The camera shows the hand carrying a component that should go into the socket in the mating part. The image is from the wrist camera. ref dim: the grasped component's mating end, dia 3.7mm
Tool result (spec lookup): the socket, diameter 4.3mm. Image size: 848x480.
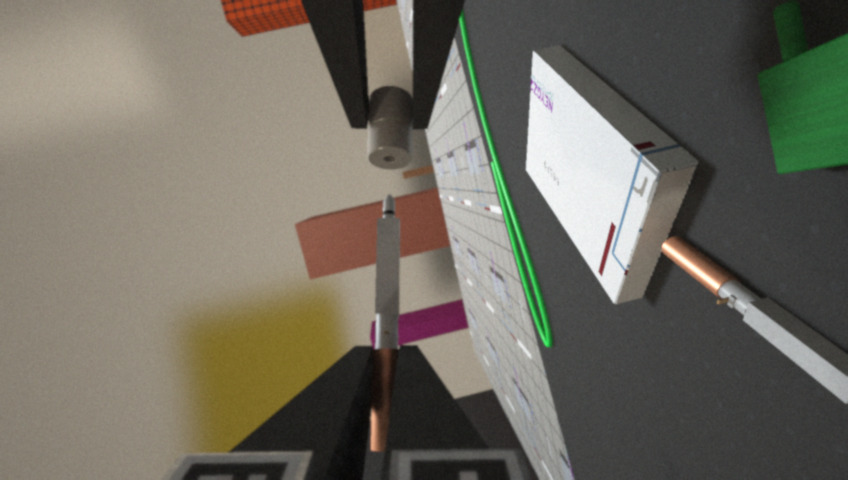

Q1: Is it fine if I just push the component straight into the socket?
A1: Yes. It's lined up and straight, so slide it straight in.
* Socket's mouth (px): (389, 159)
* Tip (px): (389, 195)
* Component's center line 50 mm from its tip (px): (386, 358)
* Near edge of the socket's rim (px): (390, 156)
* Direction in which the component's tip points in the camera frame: [-0.01, -0.95, 0.31]
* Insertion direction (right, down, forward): [-0.01, -0.95, 0.31]
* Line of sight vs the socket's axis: 61°
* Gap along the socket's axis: 13 mm
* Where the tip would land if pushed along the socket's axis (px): (389, 159)
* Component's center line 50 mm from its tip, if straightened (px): (386, 358)
